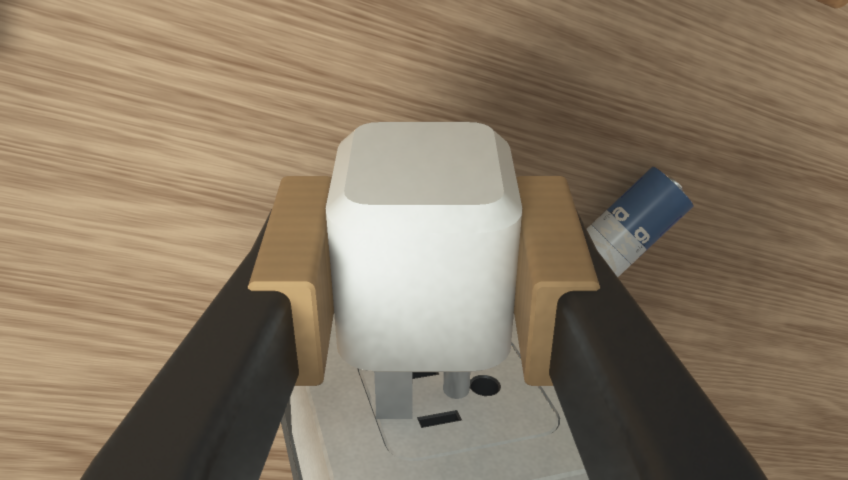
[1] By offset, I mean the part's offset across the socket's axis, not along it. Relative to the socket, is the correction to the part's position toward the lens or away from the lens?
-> Away from the lens
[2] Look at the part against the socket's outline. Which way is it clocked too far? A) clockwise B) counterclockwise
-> A
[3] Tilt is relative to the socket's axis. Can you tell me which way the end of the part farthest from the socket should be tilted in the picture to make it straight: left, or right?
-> Right
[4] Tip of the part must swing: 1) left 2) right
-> 1
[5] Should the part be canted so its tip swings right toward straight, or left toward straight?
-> Left
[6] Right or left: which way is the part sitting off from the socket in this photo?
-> left
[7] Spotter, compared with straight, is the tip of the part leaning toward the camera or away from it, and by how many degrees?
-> Away from the camera, 3°
